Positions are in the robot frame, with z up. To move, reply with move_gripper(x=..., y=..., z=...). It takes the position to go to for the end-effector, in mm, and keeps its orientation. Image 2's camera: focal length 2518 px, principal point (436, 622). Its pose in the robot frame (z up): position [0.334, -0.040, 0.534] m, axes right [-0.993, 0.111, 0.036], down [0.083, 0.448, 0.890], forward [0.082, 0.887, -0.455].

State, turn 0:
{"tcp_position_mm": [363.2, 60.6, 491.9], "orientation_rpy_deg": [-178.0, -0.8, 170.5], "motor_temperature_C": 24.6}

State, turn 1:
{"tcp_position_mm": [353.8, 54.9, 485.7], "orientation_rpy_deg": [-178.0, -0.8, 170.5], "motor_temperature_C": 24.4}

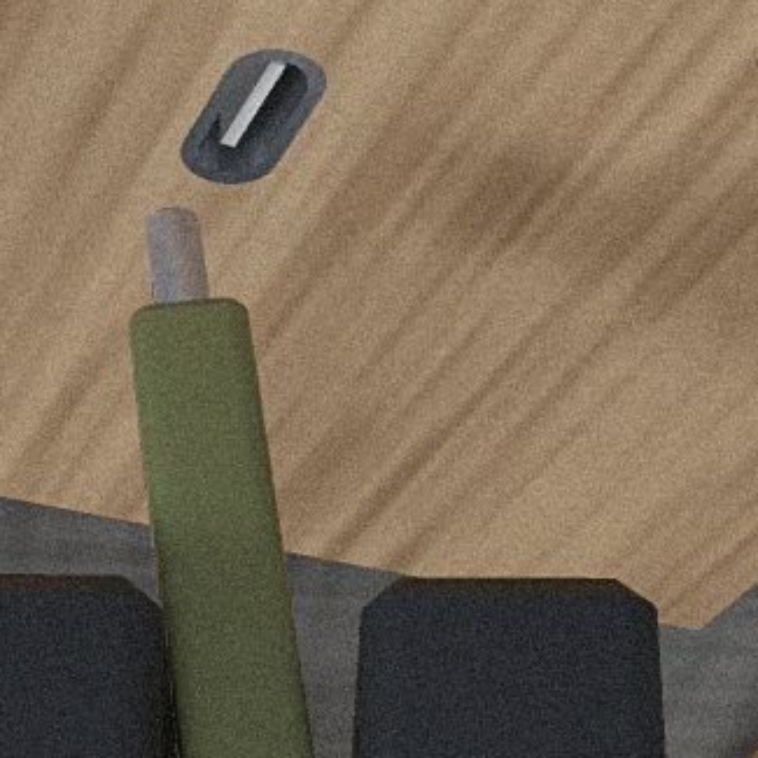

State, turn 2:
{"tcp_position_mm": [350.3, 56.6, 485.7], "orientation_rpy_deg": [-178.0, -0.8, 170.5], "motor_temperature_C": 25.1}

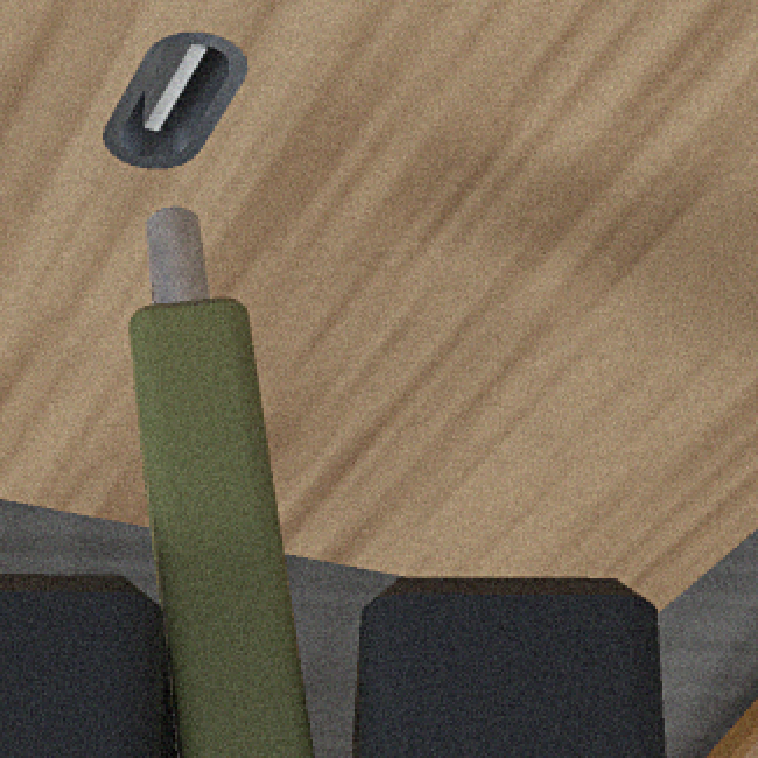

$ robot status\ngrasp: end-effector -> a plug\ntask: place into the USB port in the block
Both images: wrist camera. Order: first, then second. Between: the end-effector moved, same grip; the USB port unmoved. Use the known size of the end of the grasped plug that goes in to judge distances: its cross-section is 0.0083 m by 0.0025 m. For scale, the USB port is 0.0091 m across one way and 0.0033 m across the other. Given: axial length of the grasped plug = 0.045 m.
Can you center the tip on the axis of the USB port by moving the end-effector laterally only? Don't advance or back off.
move_gripper(x=350.2, y=55.5, z=485.7)
